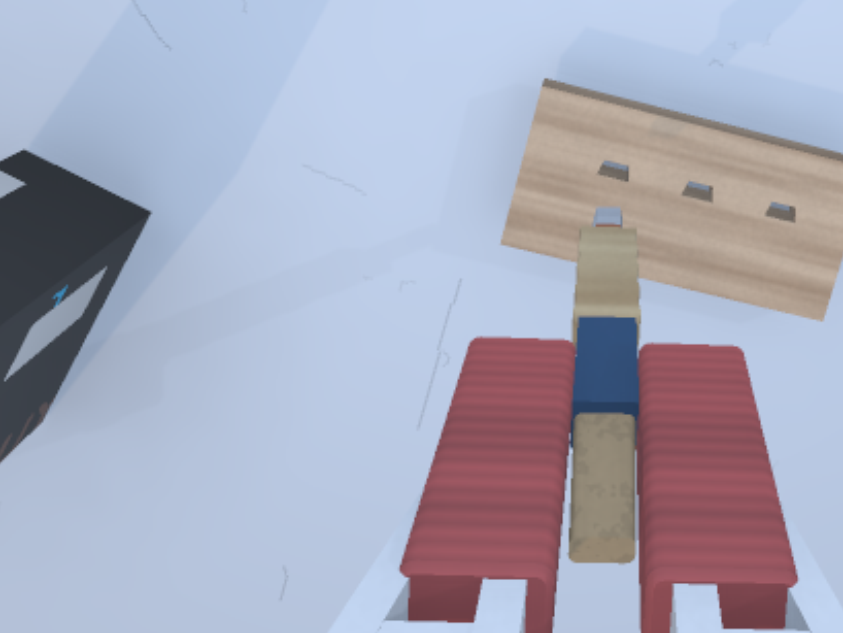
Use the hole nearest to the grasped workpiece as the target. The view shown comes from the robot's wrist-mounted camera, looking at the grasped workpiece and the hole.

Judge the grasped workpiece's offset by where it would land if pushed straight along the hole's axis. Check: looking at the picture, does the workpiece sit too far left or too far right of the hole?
Too far left
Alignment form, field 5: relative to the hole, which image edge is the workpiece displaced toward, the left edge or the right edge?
Left edge
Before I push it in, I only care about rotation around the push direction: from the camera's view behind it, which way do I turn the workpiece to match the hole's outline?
Clockwise
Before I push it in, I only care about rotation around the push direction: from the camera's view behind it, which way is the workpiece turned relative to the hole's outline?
Counterclockwise
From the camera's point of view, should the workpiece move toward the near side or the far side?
Toward the near side.
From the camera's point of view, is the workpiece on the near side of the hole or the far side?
The far side.
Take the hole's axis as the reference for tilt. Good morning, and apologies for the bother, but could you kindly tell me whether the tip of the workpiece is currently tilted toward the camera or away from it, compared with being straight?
Toward
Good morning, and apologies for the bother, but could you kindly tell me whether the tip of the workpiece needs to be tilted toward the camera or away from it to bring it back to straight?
Away
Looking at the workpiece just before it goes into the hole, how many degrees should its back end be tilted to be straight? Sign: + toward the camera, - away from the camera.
+6°
